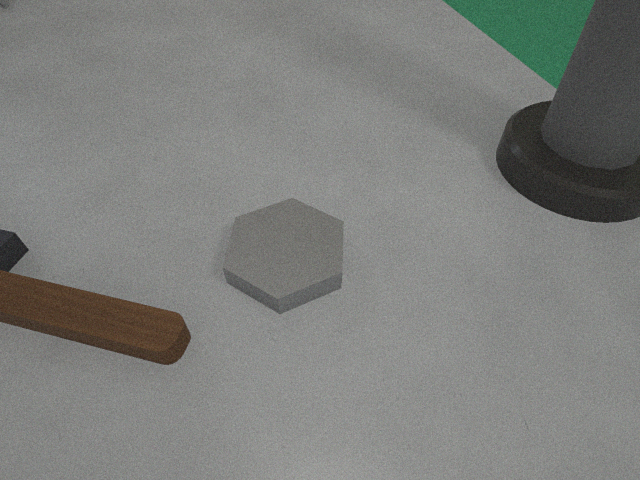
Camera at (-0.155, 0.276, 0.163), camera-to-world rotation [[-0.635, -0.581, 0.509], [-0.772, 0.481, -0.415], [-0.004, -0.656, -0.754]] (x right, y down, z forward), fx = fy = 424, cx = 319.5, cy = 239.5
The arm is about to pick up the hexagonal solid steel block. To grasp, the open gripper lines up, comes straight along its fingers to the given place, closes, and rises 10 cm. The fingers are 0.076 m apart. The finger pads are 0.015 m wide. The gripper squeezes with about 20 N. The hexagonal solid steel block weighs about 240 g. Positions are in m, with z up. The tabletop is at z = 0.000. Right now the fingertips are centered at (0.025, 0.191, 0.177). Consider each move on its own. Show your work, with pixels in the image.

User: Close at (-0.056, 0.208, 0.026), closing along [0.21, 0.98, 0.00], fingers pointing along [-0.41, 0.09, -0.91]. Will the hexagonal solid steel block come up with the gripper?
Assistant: Open fingertips: (212, 272) and (373, 210)
Their height above the table: 0.026 m
Way in: clear.
Between the pads: nothing. They close 0.012 m short of it.
Answer: No

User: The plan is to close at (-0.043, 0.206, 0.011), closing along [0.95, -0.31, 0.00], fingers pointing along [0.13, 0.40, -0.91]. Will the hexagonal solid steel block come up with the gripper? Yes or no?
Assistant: Open fingertips: (263, 191) and (315, 304)
Their height above the table: 0.011 m
Way in: clear.
The fingers overlap it by 0.005 m from their tips.
Width at the pads: 0.054 m
Once gripped, the pads press on it about 10° from head-on.
Weight: about 240 g
Center of mass: (286, 251)
The pads can hold that.
Answer: Yes

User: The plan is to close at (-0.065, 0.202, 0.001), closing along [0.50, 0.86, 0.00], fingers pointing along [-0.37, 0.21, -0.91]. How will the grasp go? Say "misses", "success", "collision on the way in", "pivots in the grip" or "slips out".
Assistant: Open fingertips: (241, 289) and (400, 267)
Their height above the table: 0.001 m
Way in: a finger hits the hexagonal solid steel block at (234, 253).
Answer: collision on the way in
